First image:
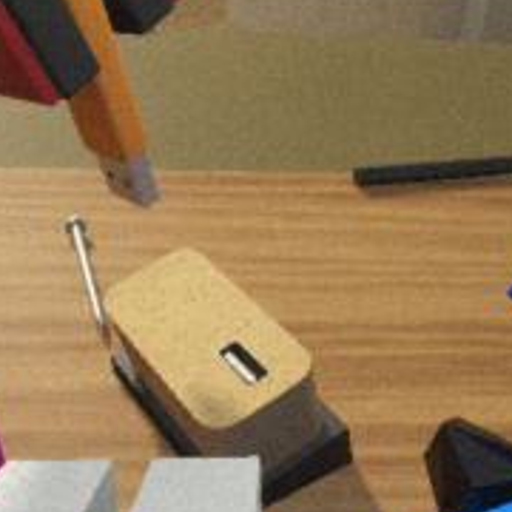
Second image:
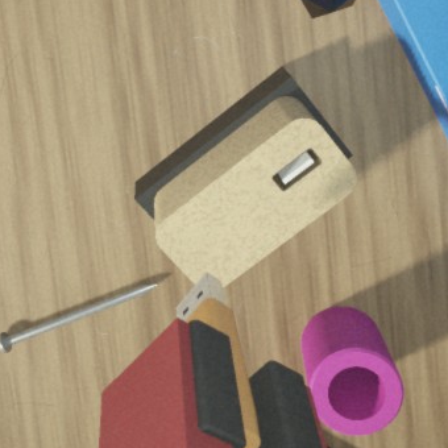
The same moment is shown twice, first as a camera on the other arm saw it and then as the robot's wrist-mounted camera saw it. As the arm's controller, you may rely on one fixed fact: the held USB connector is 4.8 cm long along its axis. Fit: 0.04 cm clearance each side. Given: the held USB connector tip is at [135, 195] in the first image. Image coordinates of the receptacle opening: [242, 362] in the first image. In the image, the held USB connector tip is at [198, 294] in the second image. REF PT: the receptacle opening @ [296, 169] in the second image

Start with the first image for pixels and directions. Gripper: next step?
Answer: Twist the held USB connector 13.2° clockwise, as seen from its tail end. Shift the held USB connector 10.0 mm right and 33.5 mm closer to the camera. Then guide it straight in.

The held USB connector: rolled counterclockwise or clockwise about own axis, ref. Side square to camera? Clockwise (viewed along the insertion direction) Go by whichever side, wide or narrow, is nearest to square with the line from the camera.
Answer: Counterclockwise
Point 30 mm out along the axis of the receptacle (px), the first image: [210, 253]
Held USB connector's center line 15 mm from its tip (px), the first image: [112, 133]
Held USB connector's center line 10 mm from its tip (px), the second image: [202, 319]
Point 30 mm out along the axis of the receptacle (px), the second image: [327, 220]
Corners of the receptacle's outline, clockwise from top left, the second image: [271, 177], [310, 148], [321, 162], [283, 191]
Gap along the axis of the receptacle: 23.9 mm
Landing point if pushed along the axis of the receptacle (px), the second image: [191, 245]
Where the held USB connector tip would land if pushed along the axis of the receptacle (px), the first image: [165, 277]
